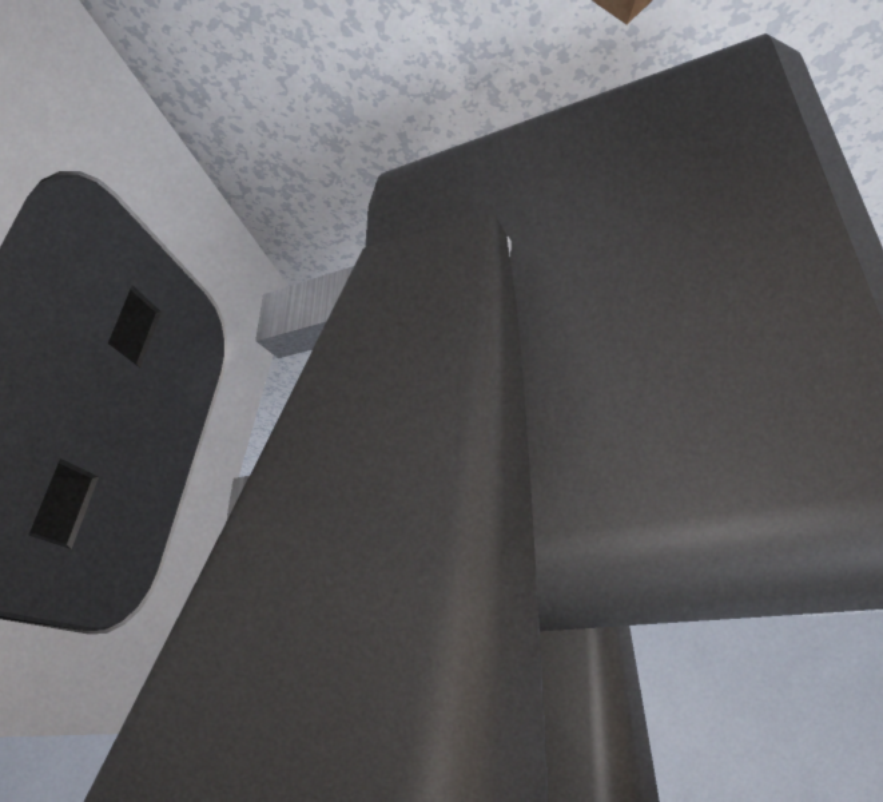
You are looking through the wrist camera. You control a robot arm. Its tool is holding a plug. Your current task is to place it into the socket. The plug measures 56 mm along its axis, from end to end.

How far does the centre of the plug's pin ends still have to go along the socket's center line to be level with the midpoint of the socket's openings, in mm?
19 mm
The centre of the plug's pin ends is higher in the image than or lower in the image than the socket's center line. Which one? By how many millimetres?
0 mm
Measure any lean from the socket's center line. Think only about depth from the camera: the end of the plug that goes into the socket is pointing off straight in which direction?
Away from the camera
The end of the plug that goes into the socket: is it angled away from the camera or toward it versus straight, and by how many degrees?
Away from the camera, 7°
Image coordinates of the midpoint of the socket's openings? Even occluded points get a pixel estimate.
(103, 409)
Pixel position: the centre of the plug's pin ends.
(253, 414)
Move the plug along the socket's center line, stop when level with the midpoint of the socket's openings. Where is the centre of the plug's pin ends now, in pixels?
(103, 410)
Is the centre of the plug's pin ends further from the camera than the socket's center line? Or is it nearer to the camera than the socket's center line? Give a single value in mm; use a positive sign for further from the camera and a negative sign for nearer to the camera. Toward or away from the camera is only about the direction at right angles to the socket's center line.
0
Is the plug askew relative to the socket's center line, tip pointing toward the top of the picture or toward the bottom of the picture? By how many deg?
12° down
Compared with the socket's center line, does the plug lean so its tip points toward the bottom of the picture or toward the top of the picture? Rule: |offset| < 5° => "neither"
Down
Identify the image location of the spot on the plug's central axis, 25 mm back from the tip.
(473, 364)
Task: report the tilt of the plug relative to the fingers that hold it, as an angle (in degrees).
95
